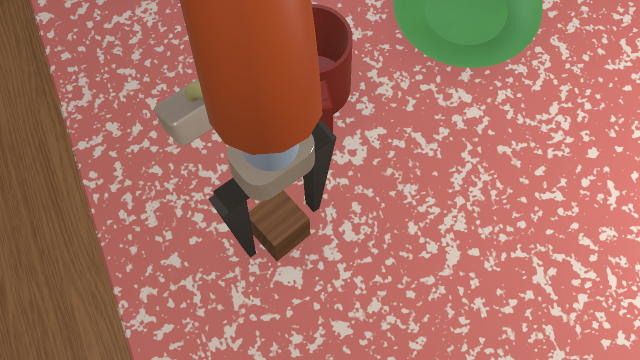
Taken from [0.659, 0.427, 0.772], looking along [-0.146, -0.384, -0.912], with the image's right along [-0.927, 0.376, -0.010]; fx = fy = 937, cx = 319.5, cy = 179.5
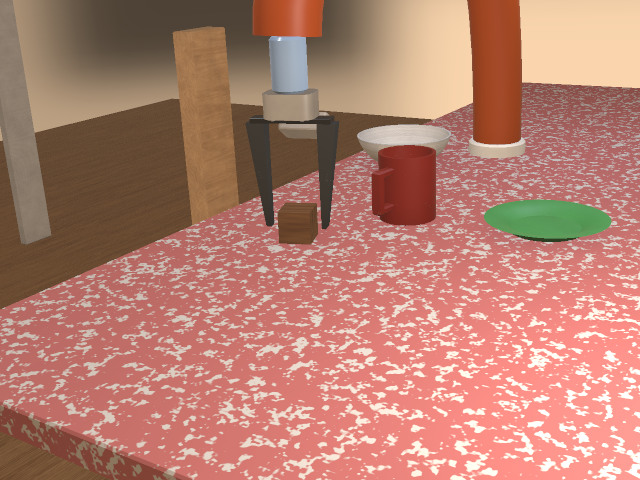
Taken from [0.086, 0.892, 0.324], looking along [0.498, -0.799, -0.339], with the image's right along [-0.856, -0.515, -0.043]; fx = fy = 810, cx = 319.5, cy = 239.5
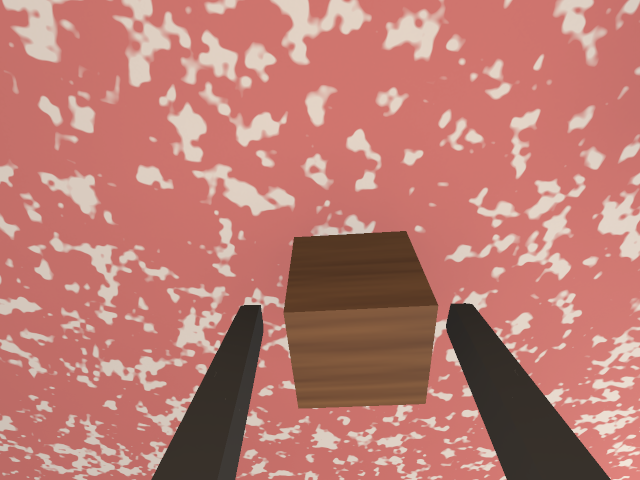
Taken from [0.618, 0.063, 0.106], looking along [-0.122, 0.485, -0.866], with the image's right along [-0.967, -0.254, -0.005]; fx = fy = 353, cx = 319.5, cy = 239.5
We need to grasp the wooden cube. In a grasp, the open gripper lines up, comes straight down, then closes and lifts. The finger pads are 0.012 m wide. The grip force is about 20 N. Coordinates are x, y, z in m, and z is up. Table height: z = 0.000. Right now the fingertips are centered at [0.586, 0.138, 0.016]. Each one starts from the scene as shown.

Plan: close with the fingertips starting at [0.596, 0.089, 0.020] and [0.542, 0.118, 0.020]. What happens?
The fingers miss it, and close on air.

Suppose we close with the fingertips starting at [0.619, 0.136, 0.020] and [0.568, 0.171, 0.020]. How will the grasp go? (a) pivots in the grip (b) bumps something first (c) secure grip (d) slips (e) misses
d

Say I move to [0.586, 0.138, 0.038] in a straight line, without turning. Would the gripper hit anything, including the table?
No
